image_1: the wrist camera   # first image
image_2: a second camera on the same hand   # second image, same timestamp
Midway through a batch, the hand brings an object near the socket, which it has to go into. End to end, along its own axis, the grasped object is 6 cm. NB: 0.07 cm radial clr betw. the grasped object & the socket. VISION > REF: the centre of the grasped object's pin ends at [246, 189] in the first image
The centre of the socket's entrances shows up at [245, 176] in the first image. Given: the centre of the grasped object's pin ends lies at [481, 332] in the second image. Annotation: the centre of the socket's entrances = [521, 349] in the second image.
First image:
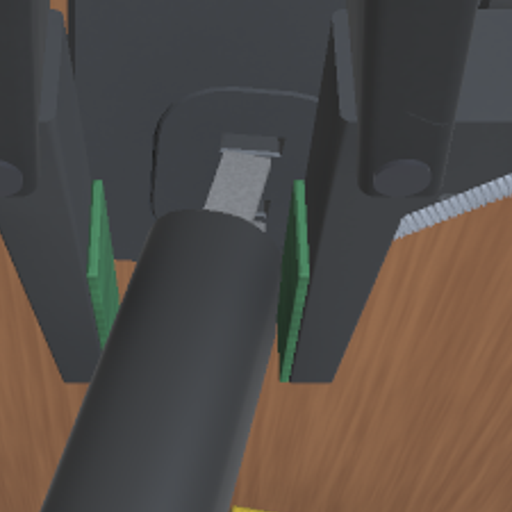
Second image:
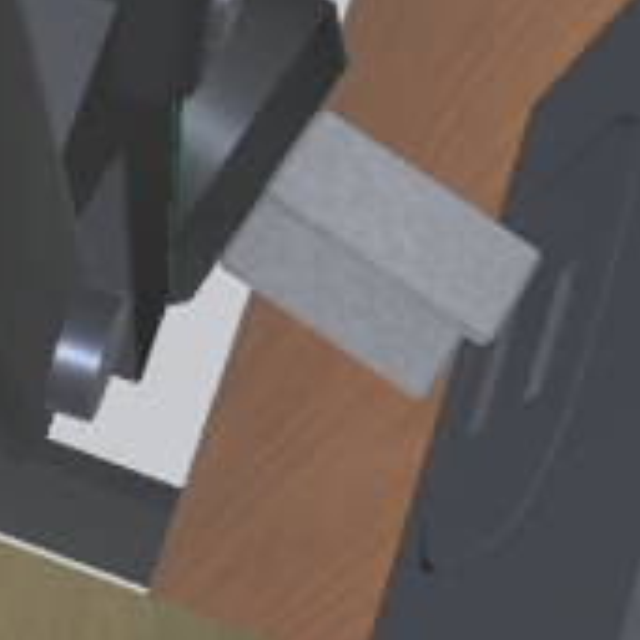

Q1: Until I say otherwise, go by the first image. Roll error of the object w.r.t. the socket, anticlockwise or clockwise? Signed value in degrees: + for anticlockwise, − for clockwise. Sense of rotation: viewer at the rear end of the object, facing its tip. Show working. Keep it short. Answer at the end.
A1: Across its tip, its midline runs from [223, 185] to [268, 193]
Matched to the socket, that would run from [224, 183] to [268, 195]
So it's rolled about 6° anticlockwise
Answer: 6

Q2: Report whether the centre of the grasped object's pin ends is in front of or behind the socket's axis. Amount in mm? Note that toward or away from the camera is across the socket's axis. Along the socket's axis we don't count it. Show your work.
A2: The first image: tip at [246, 189], socket at [245, 176]
The second image: tip at [481, 332], socket at [521, 349]
Let g be the gap along the axis, d the offset away from the first image's camera, and s the offset to the right in the first image
s ≈ 0.0 mm
In the first image it looks 1.7 mm out along the axis: 0.74 g + 0.67 d = 1.7
In the second image it looks 2.5 mm out along the axis: 0.98 g + 0.18 d - 0.08 s = 2.5
Solving: g = 2.6 mm, d = -0.4 mm
Answer: 0.4 mm in front

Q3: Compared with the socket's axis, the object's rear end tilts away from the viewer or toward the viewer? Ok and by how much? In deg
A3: 3° toward

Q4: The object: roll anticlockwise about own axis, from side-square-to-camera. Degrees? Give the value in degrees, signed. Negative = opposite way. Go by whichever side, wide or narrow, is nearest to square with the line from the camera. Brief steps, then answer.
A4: Across its tip, its midline runs from [223, 185] to [268, 193]
Square to the camera, that would run from [224, 182] to [268, 196]
So it's rolled about 10° anticlockwise
Answer: 10

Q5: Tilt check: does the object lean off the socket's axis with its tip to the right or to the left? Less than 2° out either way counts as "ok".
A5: Right
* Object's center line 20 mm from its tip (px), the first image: [210, 301]
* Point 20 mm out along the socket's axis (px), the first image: [247, 293]
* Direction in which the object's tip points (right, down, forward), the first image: [0.26, -0.77, 0.58]
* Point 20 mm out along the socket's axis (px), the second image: [207, 233]
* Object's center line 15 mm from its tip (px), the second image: [271, 191]
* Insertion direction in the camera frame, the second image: [0.94, 0.35, -0.03]
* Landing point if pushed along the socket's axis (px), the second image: [523, 348]
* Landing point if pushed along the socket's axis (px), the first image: [245, 175]

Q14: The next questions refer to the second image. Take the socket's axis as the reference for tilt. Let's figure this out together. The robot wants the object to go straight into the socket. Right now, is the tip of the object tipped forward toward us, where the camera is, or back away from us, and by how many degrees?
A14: Forward toward us, 3 degrees.

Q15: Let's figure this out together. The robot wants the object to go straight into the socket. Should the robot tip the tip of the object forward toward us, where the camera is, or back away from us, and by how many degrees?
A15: Back away from us, 3 degrees.
